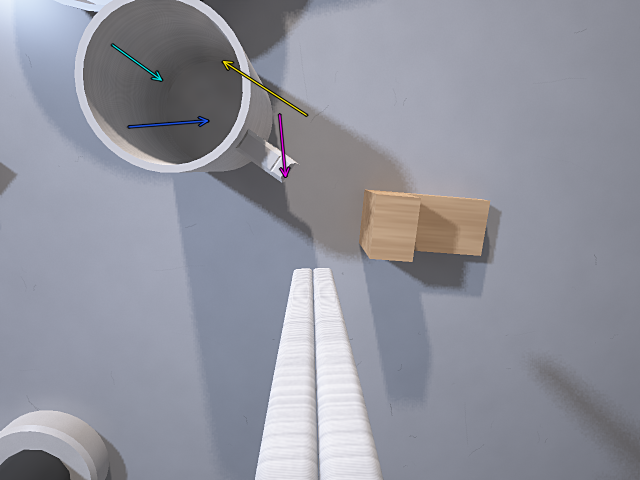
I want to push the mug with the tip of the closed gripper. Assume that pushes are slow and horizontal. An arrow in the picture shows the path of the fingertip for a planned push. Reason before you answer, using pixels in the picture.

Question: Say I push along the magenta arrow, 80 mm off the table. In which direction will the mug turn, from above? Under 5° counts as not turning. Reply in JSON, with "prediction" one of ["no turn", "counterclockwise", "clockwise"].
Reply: Center of mass: [209, 112]
Path: [279, 114] to [285, 176]
Looking along the push, its line passes 43 mm left of the center of mass.
Pushing on the left turns it clockwise.
Answer: {"prediction": "clockwise"}
